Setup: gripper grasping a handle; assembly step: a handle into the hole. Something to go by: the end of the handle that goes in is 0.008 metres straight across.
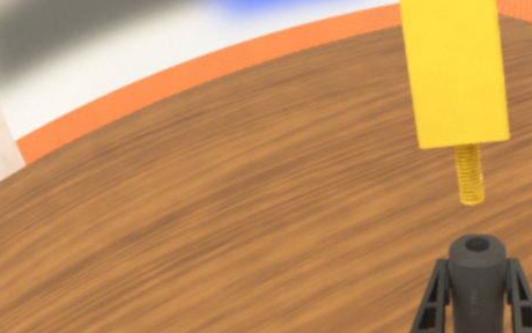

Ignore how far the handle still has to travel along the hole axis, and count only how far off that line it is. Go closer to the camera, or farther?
Closer.
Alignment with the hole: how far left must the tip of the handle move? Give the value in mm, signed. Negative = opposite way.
-1.3
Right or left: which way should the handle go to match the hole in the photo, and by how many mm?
Right, 1.3 mm
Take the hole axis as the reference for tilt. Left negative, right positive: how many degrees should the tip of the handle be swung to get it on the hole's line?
-5°
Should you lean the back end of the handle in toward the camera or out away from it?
toward
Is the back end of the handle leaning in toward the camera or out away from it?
away
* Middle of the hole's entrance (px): (477, 244)
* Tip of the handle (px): (472, 200)
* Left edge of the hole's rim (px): (464, 244)
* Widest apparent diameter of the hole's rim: 26 px
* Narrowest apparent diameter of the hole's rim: 15 px
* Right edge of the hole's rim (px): (490, 244)
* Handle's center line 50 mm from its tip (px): (454, 43)
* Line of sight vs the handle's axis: 68°
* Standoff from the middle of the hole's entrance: 16.1 mm
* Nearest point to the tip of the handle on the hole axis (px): (477, 202)
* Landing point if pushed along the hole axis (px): (473, 241)
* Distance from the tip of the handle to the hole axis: 2.2 mm
